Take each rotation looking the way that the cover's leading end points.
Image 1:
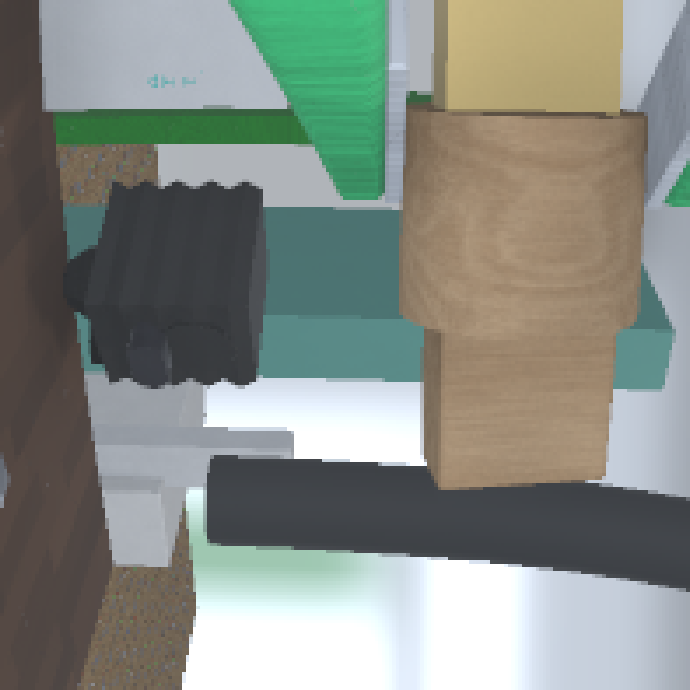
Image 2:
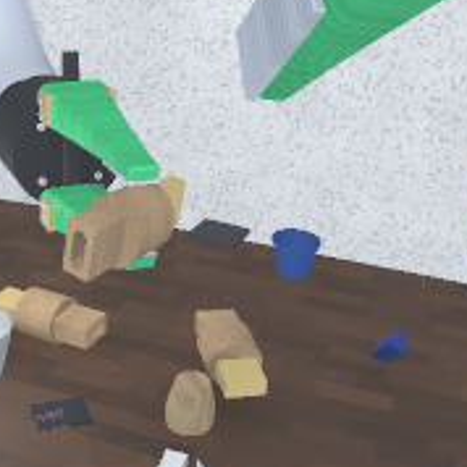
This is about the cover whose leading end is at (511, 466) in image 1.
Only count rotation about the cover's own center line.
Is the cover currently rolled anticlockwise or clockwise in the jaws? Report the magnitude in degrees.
9° anticlockwise
